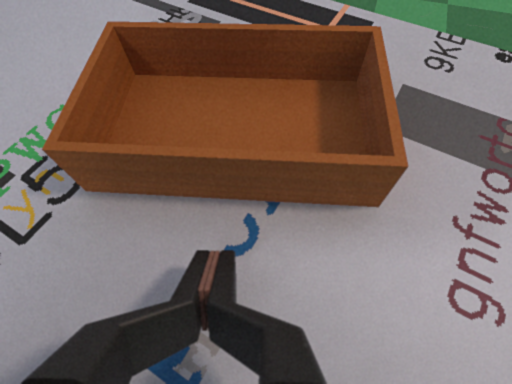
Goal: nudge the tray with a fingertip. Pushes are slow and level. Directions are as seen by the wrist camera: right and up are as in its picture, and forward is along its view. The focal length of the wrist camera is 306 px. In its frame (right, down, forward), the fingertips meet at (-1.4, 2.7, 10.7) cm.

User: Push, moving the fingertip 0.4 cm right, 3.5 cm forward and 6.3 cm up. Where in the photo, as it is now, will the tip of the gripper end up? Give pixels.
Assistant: (235, 113)

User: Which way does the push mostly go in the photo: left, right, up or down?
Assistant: up

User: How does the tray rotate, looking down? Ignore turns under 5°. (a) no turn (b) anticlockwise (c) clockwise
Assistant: a
